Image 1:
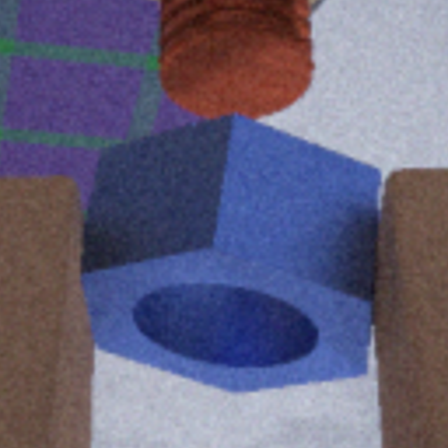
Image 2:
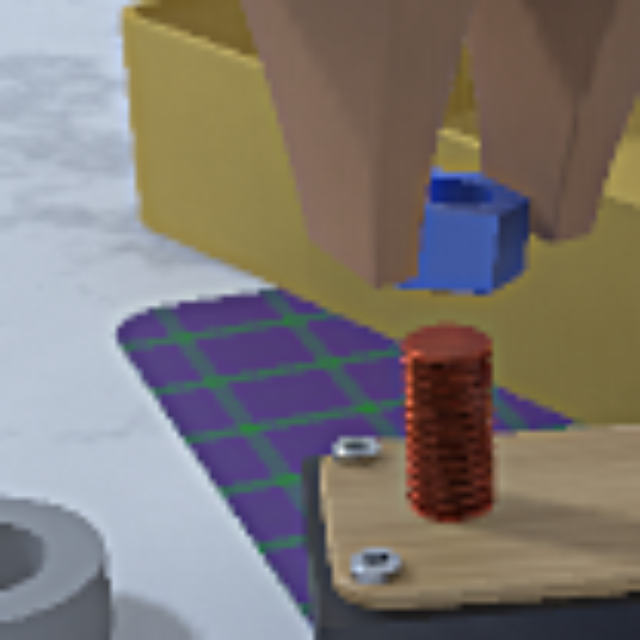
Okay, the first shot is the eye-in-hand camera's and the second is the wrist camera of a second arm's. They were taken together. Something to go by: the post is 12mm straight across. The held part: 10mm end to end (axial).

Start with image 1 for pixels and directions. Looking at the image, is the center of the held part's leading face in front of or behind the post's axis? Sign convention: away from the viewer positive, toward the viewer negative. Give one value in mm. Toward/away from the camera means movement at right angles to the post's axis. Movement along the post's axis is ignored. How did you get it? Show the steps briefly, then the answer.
Image 1: leading end at x=244, y=197, post at x=236, y=80
Image 2: leading end at x=438, y=269, post at x=446, y=340
Let g be the gap along the axis, d the offset away from image 1's camera, and s the offset to the right in image 1
s ≈ 0.4 mm
In image 1 it looks 8.3 mm out along the axis: 0.81 g + 0.58 d = 8.3
In image 2 it looks -0.8 mm across the axis (right is positive): -0.54 d - 0.84 s = -0.8
Solving: g = 9.6 mm, d = 0.9 mm
So: 0.9

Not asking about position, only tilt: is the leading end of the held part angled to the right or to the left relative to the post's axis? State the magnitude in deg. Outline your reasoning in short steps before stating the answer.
Leading end at x=244, y=197
10 mm back along its center line: x=225, y=324
If it were straight, that would be at x=248, y=325
The difference has a component of 22.3 px to the left
At about 14.89 px/mm, that's 22.3 / 14.89 = 1.5 mm
Its rear end leans asin(1.5 / 10) = 9° that way, so its leading end points to the right
So: right, 9°

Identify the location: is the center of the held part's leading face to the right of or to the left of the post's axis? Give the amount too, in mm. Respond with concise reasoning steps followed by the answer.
Leading end at x=244, y=197, post at x=236, y=80
Gap along the axis ≈ 9.6 mm
Pushed straight on, it lands at x=241, y=87
Its miss has a component of 4.8 px to the right
Scale that way ≈ 13.37 px/mm
Offset = 4.8 / 13.37 = 0.4 mm
So: right, 0.4 mm
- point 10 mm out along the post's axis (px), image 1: x=239, y=195
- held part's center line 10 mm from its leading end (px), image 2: x=445, y=192
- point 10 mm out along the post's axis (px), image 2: x=444, y=267
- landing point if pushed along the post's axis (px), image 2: x=440, y=339
